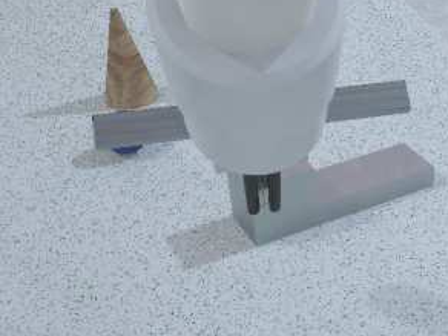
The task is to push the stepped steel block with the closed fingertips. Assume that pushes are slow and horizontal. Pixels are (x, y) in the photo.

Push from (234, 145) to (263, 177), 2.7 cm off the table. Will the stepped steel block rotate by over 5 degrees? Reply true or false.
true
